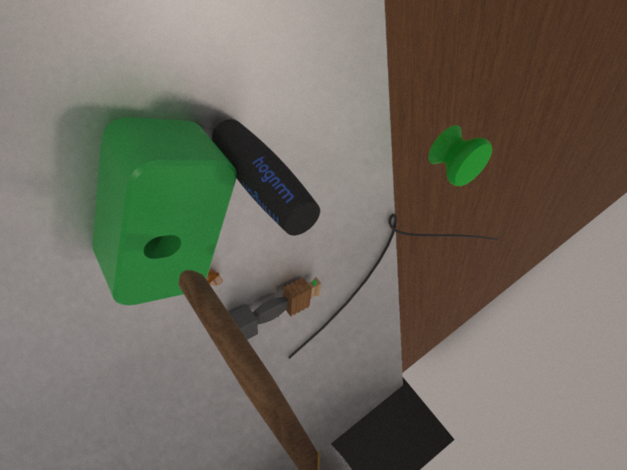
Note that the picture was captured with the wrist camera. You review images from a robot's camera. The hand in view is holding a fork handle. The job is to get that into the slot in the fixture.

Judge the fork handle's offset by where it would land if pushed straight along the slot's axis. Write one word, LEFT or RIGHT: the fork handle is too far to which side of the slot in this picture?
RIGHT
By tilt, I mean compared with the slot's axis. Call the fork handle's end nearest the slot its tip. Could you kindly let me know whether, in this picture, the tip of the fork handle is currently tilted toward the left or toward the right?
The tip is tilted toward the left.
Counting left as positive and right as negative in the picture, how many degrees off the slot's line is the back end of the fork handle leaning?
-2°
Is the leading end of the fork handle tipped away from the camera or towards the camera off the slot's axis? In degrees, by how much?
0°
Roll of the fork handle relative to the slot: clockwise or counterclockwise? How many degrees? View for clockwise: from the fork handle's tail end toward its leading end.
22° clockwise
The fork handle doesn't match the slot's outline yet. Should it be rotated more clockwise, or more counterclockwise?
It should be rotated more counterclockwise.
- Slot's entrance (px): (162, 247)
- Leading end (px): (187, 274)
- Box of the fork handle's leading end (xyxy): [179, 269, 195, 279]
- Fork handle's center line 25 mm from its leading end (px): (214, 315)
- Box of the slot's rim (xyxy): [143, 235, 181, 258]
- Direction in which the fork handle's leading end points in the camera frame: [-0.59, -0.62, 0.52]
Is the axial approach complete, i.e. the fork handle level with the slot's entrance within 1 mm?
No
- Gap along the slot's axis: 21 mm
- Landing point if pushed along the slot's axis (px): (169, 243)
